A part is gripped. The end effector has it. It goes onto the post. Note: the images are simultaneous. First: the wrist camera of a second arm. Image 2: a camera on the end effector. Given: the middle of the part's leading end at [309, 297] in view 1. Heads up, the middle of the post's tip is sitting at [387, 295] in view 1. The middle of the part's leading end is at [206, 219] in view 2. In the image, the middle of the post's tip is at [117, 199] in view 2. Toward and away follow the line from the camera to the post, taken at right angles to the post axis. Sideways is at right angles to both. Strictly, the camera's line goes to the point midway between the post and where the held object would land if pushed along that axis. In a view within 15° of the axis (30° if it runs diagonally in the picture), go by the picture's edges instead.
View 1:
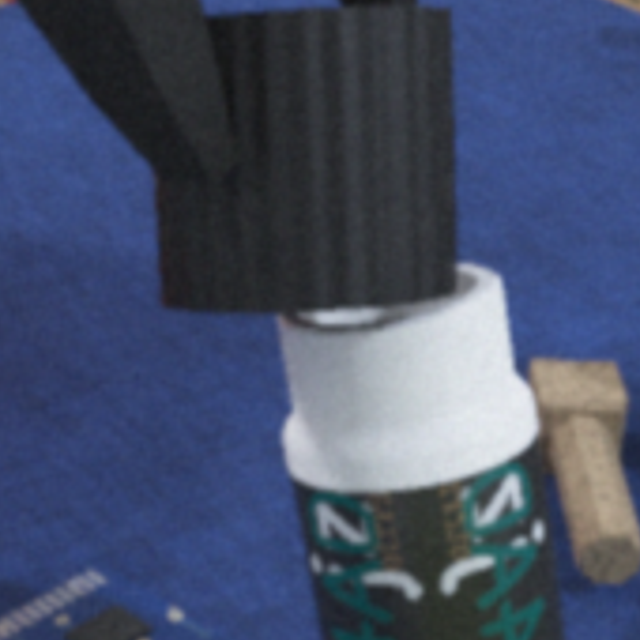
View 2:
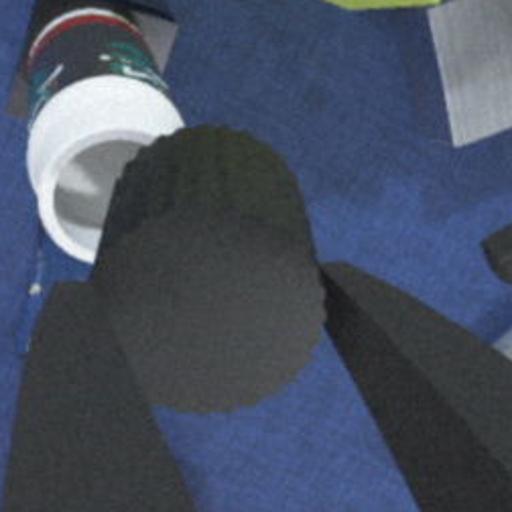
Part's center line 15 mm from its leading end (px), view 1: [303, 150]
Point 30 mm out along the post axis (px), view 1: [342, 19]
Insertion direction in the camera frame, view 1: [0.18, 0.92, 0.36]
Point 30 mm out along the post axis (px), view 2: [136, 310]
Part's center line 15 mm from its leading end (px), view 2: [205, 267]
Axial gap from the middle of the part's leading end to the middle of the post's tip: 4 mm
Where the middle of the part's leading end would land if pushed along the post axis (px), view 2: [202, 206]
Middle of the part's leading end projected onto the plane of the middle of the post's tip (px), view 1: [316, 334]
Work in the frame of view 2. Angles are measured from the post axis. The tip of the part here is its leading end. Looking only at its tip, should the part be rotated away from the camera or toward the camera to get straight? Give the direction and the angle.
Toward the camera, 6°
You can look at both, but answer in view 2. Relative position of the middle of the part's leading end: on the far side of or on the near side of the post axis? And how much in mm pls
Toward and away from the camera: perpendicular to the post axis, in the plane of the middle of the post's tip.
Far side, 6 mm
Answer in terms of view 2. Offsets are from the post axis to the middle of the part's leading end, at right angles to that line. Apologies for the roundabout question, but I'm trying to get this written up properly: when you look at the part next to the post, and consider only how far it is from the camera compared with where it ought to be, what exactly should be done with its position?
Move it closer to the camera
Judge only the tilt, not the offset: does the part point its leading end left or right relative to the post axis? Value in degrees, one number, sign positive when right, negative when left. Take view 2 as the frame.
10
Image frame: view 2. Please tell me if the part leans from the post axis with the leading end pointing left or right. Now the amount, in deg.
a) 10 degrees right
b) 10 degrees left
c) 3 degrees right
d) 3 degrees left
a
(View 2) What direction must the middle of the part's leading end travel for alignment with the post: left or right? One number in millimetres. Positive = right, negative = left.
-13
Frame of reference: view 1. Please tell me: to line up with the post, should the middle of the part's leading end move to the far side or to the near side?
Far side
